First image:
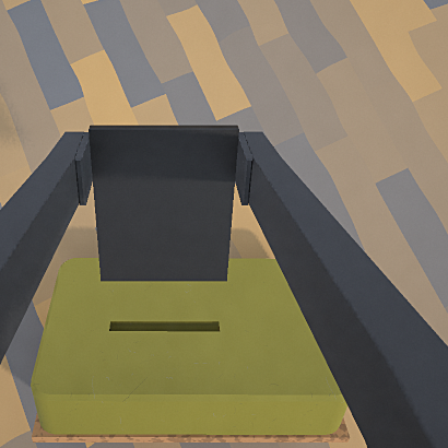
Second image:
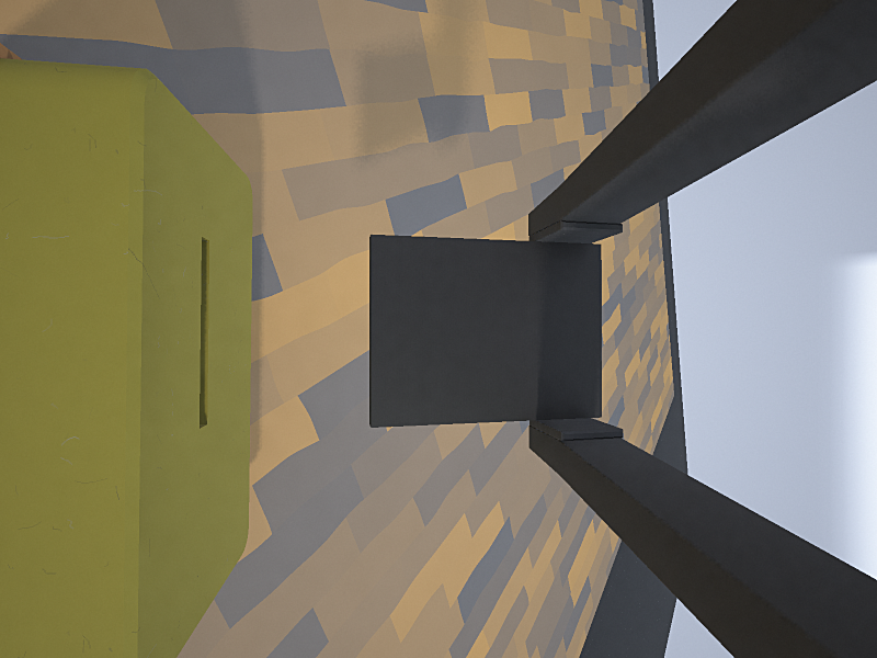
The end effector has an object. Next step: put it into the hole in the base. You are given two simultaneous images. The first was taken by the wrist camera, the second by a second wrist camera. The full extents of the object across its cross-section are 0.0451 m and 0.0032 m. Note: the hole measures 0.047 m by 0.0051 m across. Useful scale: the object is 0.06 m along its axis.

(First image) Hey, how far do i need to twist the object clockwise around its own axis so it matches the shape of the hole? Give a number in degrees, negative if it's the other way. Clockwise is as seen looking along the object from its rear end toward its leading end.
0
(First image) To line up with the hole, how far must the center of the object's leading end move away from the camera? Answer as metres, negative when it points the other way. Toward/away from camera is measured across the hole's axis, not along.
0.011
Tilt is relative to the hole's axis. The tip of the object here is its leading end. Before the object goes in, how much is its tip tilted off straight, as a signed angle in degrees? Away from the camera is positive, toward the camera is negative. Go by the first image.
-6°
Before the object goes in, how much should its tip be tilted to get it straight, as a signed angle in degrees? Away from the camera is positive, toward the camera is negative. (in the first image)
+6°
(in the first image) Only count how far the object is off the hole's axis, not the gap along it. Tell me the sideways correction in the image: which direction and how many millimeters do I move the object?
Right, 1 mm
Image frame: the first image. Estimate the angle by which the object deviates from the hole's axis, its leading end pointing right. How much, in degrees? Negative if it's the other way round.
1
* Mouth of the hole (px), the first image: (164, 326)
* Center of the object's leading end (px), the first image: (163, 278)
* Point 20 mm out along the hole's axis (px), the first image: (165, 294)
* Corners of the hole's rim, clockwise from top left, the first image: (110, 320), (218, 321), (220, 331), (109, 331)
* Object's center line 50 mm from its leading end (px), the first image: (163, 155)
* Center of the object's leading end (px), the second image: (369, 330)
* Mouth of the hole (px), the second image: (204, 332)
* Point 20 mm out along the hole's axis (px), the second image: (286, 333)
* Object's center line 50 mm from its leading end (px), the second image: (564, 330)
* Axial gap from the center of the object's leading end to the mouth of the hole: 0.041 m
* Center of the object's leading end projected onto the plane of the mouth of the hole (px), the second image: (185, 328)
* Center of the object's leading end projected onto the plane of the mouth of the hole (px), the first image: (162, 349)
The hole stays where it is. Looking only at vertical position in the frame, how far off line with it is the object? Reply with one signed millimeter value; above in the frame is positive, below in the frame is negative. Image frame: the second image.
+1 mm
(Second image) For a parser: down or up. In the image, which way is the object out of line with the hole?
up
